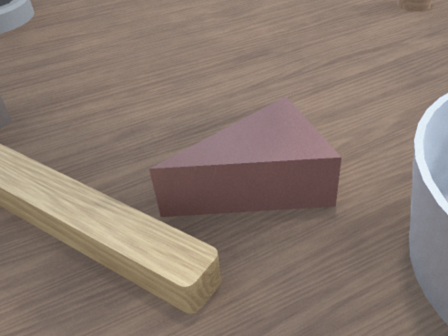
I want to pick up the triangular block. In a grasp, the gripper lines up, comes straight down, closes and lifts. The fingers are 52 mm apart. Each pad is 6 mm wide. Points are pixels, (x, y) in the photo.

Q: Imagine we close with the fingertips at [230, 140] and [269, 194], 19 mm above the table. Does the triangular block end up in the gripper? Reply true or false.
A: true
